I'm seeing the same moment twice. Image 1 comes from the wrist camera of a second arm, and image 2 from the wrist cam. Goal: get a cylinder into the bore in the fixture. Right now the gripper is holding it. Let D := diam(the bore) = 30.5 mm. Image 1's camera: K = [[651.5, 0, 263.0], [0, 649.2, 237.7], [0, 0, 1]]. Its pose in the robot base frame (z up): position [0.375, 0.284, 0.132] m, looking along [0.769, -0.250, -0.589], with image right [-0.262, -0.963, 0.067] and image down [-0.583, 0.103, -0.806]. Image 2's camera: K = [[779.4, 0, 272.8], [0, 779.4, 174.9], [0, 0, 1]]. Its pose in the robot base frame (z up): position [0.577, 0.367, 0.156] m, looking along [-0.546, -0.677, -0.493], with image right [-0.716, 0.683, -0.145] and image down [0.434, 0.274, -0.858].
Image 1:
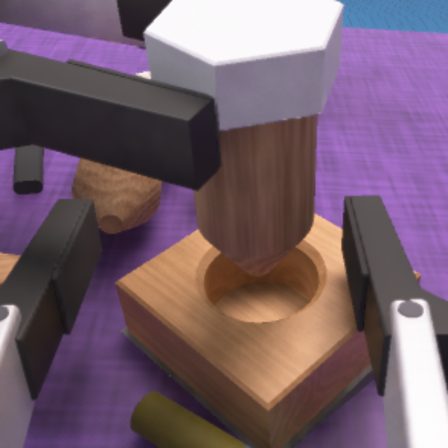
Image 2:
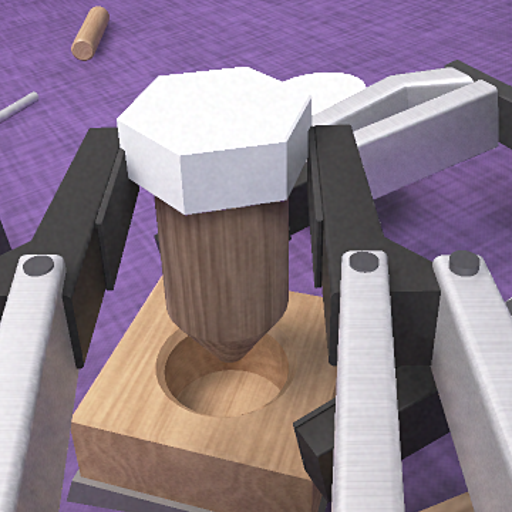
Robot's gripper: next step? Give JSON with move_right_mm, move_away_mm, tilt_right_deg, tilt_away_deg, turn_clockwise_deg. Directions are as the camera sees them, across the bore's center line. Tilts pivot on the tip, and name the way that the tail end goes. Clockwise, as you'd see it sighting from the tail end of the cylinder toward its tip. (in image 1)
{"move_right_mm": 0.8, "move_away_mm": 0.8, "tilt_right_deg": 0, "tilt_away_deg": 0, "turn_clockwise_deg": 0}
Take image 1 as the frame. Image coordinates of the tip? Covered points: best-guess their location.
[257, 266]
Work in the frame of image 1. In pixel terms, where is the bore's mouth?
[261, 273]
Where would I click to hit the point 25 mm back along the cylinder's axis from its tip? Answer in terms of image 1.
[254, 189]
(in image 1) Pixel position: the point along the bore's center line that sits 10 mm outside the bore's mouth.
[259, 245]
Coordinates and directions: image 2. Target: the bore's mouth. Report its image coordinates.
[226, 361]
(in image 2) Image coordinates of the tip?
[230, 352]
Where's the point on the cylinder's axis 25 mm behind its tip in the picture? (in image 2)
[225, 270]
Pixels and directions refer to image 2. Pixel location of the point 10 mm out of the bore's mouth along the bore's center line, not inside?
[224, 331]
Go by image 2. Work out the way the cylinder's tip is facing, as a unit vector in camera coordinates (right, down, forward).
[0.01, 0.85, 0.53]
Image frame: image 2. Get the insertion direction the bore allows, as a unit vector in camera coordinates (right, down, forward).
[0.01, 0.85, 0.53]
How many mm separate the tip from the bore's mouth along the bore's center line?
3.3 mm
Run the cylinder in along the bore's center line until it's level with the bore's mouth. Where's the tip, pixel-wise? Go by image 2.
[230, 362]
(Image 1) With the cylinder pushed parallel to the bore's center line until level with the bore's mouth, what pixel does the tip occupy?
[258, 275]
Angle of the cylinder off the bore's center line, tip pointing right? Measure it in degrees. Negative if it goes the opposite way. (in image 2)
0
